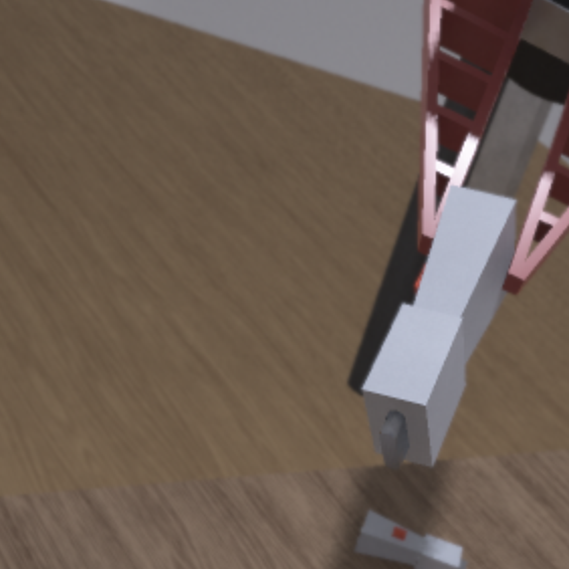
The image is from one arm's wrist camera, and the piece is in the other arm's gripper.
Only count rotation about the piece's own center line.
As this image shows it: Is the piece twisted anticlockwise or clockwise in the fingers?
Anticlockwise
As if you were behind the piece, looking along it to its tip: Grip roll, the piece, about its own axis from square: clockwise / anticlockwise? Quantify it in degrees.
Clockwise, 17°
